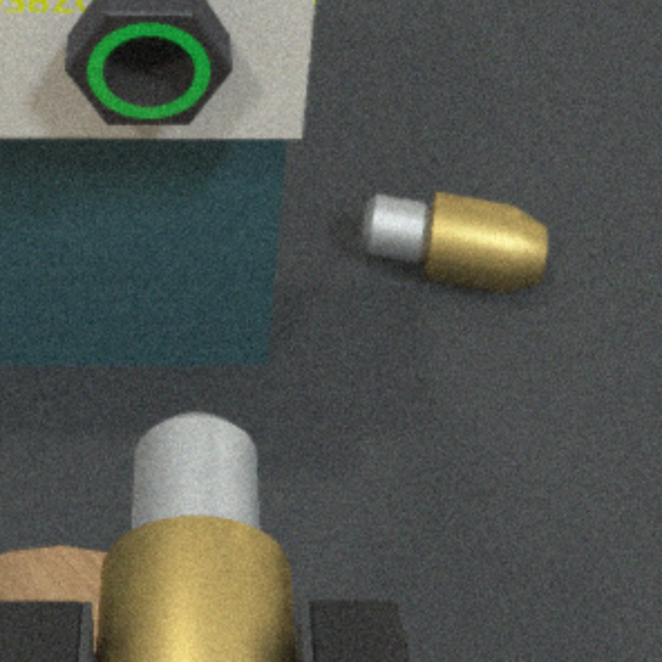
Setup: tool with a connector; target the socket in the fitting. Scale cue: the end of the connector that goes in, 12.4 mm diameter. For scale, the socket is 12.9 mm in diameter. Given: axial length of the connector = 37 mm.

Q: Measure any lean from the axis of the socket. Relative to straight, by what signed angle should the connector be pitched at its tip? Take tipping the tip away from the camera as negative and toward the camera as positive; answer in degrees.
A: +1.8°

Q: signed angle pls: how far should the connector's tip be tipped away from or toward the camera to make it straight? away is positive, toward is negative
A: -1.8°

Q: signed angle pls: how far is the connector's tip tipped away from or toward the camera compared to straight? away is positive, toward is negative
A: +1.8°

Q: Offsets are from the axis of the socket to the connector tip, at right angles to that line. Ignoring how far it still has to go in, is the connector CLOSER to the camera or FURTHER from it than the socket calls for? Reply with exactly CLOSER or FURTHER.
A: FURTHER

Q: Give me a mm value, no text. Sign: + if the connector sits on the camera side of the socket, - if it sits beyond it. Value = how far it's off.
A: -5

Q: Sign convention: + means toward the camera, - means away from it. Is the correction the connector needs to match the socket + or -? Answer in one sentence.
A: The correction is +.

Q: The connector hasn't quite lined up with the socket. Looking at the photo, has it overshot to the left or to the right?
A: It has overshot to the right.

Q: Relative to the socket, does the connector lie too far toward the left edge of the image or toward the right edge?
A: It lies too far toward the right edge.

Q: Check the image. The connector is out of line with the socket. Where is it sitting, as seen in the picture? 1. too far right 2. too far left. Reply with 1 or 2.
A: 1

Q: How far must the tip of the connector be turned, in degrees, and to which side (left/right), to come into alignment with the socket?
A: 1.6 degrees, left
